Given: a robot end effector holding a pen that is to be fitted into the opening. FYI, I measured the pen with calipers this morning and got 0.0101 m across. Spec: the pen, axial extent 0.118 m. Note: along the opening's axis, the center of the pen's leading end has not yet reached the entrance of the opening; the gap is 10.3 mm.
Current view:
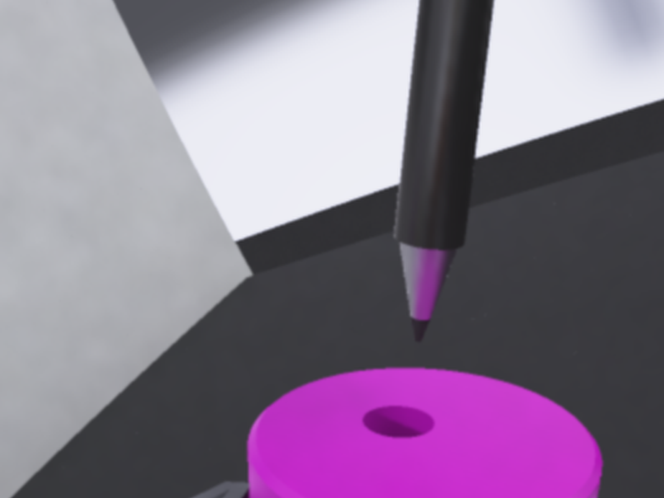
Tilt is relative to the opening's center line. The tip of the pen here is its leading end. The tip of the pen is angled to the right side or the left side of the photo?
It is angled to the left side.
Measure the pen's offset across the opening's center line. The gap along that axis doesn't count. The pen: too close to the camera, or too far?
Too far
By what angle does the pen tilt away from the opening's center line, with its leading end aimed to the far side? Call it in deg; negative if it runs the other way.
+2
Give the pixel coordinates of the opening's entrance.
(398, 421)
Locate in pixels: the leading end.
(418, 340)
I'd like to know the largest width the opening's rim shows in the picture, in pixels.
72
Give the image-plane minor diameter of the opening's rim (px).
32
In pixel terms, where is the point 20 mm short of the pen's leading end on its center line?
(432, 209)
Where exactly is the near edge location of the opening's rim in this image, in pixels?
(397, 437)
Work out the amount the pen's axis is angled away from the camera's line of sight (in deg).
67
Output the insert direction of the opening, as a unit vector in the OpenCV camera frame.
[-0.07, 0.95, 0.31]
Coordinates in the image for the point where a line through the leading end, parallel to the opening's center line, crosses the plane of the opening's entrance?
(414, 403)
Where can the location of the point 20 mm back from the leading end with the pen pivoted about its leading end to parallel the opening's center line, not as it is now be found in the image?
(426, 207)
